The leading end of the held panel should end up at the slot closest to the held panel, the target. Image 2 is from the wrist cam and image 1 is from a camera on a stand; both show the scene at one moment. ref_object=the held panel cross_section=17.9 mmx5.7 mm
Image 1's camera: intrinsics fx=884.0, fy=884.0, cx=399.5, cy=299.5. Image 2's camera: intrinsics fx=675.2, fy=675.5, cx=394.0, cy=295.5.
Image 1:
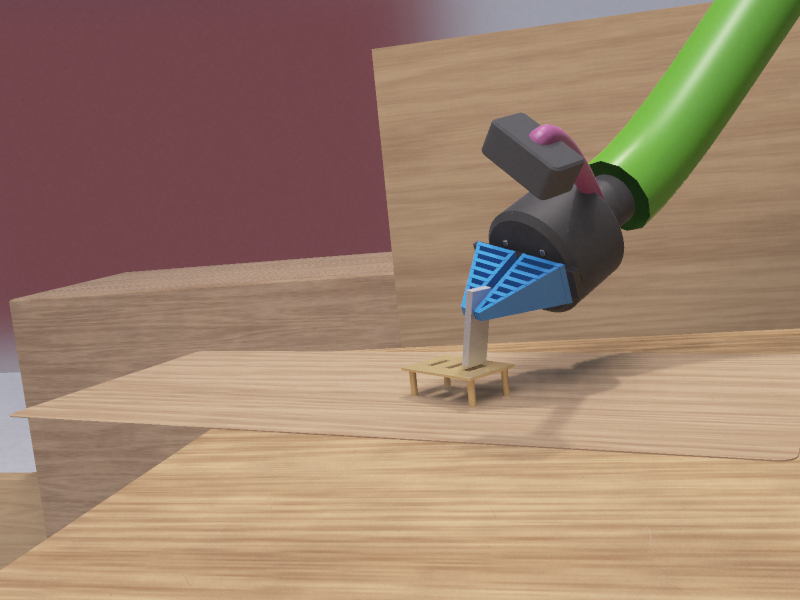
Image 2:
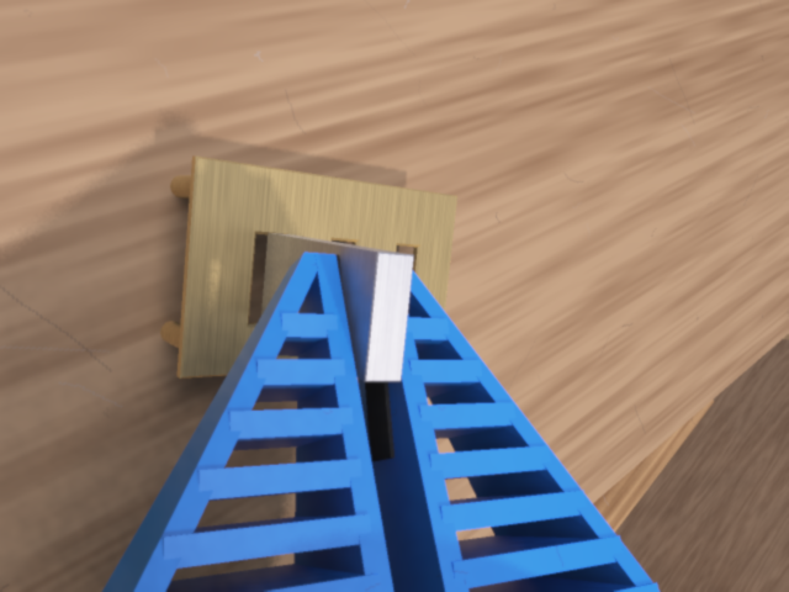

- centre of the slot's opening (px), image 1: [476, 367]
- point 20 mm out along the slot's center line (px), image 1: [473, 339]
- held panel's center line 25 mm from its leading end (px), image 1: [476, 328]
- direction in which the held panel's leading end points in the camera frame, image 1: [-0.04, 0.96, 0.29]
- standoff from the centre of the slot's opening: 3.1 mm
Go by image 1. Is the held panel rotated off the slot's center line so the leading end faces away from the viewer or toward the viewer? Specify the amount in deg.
8° away
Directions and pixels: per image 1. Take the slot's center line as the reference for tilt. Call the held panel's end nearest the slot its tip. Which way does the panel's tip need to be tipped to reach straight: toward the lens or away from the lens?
Toward the lens, by 8°.
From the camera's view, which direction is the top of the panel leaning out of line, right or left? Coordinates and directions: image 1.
Right
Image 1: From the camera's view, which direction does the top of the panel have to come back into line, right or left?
Left
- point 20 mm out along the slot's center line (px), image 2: [318, 292]
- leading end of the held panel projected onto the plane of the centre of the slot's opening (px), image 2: [270, 275]
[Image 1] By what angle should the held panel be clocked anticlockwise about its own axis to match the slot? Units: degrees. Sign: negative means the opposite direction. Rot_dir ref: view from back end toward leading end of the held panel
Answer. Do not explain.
0
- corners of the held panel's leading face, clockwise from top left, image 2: [267, 232], [294, 235], [286, 319], [260, 319]
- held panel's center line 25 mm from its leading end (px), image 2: [319, 292]
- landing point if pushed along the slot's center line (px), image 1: [474, 367]
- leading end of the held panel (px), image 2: [277, 276]
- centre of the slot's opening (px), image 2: [268, 280]
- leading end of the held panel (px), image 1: [474, 363]
